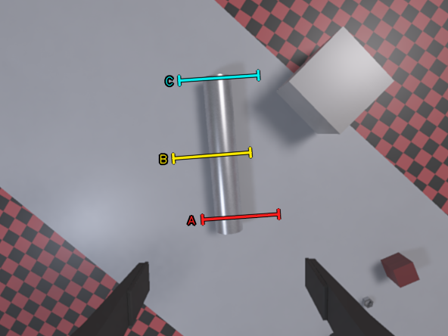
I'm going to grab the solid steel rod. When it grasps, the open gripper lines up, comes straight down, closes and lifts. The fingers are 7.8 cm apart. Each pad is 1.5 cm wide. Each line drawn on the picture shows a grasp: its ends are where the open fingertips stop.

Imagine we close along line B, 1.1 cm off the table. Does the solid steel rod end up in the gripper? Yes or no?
Yes
